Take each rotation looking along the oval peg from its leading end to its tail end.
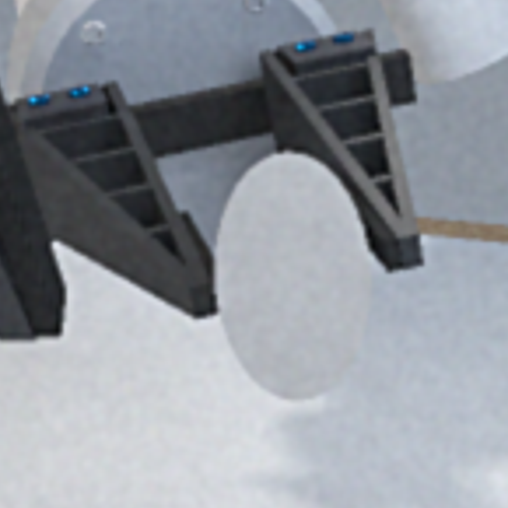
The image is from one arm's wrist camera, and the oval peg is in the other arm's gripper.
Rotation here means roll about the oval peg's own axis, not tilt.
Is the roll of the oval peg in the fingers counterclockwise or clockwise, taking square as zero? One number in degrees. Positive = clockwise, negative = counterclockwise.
10
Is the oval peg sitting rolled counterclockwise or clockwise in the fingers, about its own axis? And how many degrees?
Clockwise, 10 degrees
